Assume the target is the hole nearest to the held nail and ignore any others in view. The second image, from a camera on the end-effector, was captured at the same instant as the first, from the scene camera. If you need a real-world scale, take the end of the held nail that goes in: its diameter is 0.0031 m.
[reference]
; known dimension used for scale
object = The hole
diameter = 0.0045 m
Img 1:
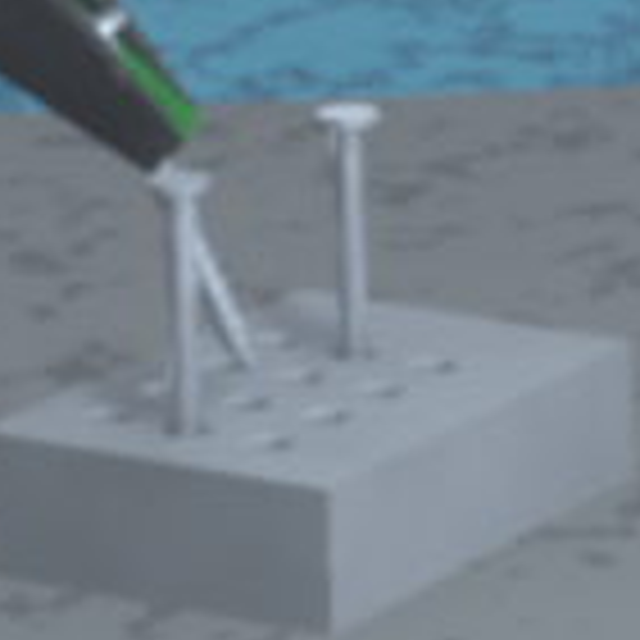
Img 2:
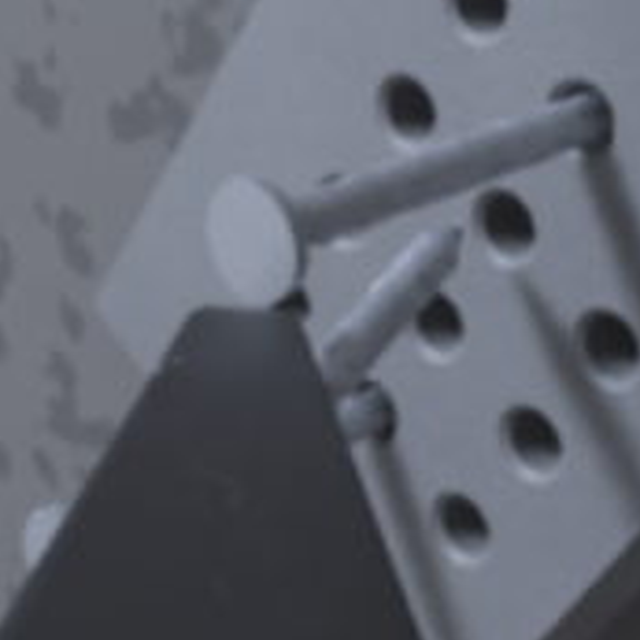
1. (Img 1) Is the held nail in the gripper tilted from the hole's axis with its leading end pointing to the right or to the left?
right
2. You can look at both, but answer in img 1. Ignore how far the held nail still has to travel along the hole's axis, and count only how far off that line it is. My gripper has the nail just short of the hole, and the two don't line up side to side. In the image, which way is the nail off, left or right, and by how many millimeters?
Right, 0.9 mm
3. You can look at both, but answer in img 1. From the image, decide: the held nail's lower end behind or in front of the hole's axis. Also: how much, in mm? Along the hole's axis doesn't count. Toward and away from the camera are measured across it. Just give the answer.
0.8 mm in front
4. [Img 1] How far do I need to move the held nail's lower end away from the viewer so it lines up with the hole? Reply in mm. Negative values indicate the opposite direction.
+0.8
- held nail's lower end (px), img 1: [251, 375]
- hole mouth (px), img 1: [244, 403]
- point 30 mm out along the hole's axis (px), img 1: [236, 142]
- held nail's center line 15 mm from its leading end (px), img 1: [196, 254]
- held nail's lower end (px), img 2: [459, 227]
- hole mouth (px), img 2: [503, 227]
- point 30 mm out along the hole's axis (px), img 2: [157, 370]
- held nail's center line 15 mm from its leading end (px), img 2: [375, 323]
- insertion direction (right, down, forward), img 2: [0.68, -0.21, 0.70]
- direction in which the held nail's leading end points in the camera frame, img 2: [0.36, -0.31, 0.88]
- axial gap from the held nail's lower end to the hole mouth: 3.4 mm
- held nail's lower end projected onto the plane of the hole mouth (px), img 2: [493, 214]
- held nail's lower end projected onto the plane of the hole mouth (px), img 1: [252, 404]
